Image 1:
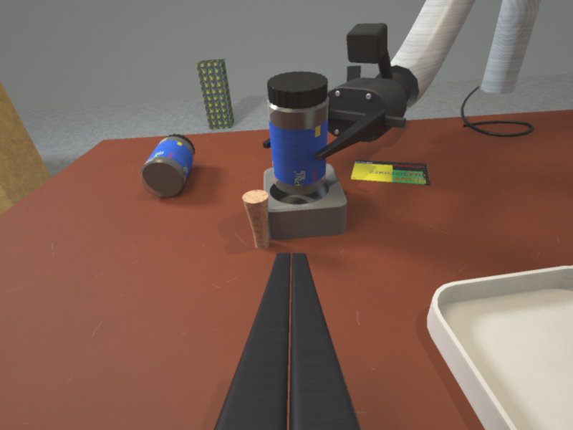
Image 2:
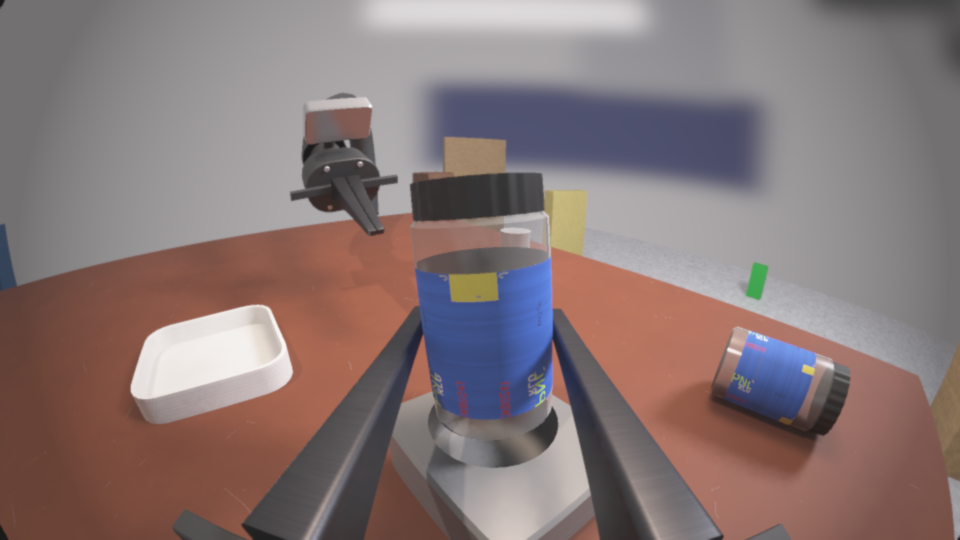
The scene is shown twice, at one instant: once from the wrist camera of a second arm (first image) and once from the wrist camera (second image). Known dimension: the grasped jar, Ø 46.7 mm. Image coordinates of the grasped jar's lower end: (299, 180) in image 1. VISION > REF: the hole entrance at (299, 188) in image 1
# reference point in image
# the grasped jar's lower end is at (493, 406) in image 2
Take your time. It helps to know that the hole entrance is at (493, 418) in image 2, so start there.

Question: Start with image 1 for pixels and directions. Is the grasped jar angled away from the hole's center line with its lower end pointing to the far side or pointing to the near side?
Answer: Far side
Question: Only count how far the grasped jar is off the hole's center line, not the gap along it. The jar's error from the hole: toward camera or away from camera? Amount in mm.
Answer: Away from camera, 1.1 mm.
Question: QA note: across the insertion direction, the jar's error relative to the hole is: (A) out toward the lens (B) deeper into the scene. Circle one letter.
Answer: B
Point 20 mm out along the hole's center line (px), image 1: (298, 169)
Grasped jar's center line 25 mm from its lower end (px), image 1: (299, 156)
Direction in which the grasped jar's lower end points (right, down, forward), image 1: [0.05, 0.75, 0.66]
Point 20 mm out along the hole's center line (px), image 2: (494, 381)
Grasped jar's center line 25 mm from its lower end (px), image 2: (489, 352)
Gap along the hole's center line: 7.9 mm
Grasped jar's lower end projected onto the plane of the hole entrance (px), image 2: (493, 420)
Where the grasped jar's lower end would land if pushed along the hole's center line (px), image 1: (300, 188)
